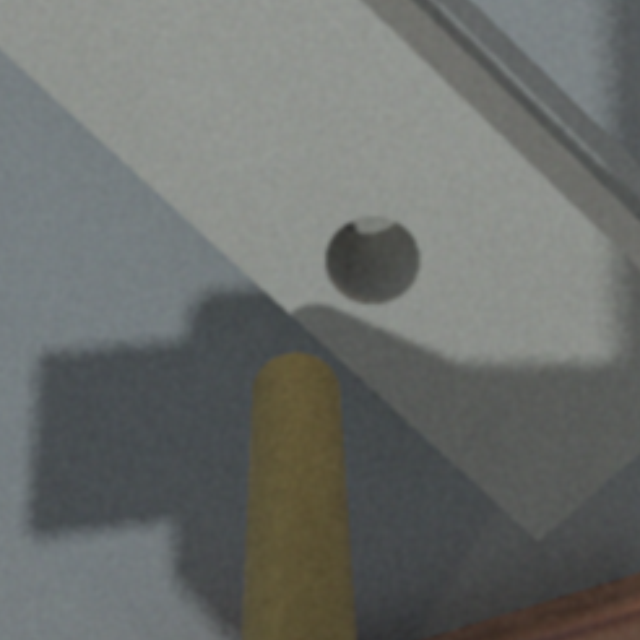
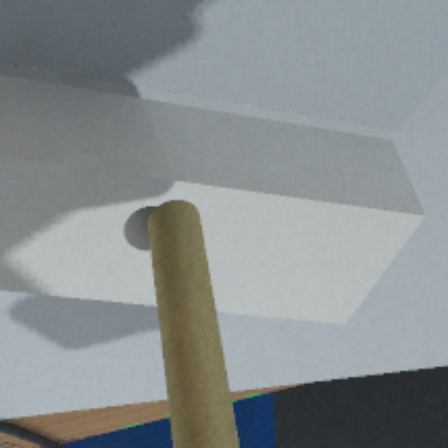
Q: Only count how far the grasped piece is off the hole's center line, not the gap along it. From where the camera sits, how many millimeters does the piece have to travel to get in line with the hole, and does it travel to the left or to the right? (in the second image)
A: 4.0 mm, to the left
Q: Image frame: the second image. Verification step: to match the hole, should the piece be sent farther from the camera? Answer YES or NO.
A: YES
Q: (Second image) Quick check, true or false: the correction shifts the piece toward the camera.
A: False
